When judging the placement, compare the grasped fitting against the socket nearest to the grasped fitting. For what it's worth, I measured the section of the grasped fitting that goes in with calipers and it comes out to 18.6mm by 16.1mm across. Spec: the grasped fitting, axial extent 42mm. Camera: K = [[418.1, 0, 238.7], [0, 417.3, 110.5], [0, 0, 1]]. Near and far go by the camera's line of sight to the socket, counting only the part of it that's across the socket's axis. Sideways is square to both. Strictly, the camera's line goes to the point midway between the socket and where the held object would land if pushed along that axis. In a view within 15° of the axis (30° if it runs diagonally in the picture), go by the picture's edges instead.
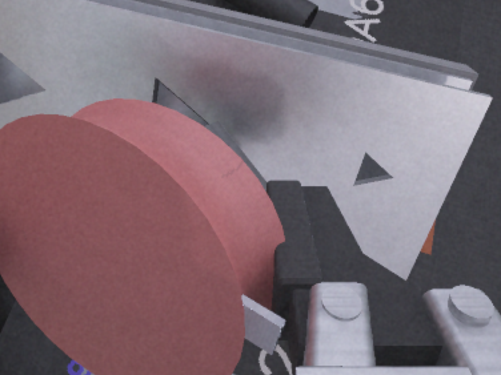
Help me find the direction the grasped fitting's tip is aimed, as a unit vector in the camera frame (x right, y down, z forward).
[0.44, -0.17, 0.88]
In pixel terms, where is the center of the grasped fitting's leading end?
(229, 166)
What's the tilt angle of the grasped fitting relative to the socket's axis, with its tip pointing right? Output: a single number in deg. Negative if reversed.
20
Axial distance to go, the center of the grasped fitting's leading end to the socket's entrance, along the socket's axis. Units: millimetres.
9.7 mm
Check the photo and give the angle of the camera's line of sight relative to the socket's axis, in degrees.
29
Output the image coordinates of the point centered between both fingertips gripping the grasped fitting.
(142, 205)
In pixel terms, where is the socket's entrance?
(173, 122)
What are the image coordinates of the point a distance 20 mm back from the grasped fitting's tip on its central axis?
(179, 198)
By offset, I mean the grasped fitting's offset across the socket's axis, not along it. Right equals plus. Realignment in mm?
-16.5 mm
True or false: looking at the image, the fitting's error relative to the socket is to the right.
True
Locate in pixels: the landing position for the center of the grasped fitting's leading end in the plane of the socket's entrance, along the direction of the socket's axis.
(236, 147)
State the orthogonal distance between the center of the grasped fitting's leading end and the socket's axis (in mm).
16.6
